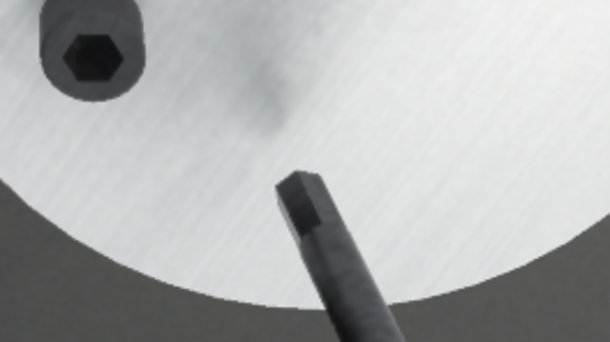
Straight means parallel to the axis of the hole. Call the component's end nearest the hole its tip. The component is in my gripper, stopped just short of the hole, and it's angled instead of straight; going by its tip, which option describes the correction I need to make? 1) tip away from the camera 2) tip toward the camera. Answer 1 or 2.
1
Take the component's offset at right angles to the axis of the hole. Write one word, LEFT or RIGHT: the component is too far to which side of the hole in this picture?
RIGHT
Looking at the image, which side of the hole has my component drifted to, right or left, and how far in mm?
Right, 18.7 mm
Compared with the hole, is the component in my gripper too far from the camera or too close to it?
It's too far from the camera.
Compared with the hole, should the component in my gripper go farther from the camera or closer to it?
It should go closer to the camera.
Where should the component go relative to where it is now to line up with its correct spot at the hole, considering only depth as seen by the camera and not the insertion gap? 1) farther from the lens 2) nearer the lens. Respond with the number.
2
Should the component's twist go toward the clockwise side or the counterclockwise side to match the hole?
counterclockwise
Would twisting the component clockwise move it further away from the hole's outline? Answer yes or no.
Yes
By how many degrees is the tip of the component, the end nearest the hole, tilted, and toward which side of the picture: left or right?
10° to the left
